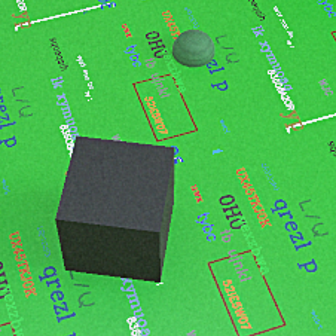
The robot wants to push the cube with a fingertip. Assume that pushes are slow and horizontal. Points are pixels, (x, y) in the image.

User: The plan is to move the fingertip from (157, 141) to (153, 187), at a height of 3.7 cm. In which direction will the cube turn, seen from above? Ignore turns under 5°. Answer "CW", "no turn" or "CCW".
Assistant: CW
